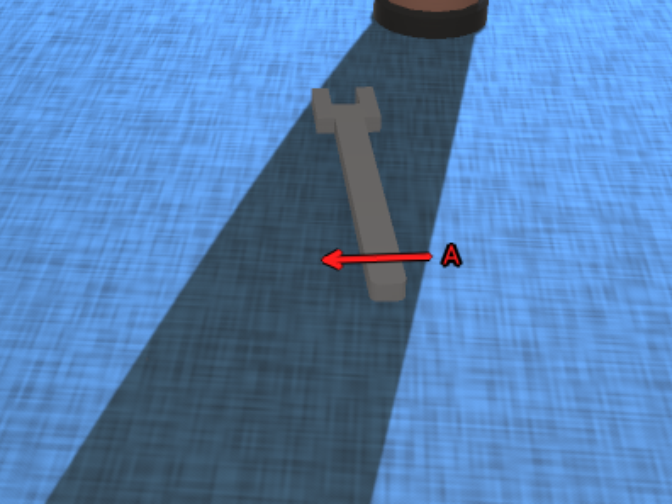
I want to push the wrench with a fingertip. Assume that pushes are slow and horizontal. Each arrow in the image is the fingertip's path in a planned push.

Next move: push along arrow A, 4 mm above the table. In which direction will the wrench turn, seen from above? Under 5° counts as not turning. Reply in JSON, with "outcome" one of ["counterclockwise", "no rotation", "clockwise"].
{"outcome": "clockwise"}
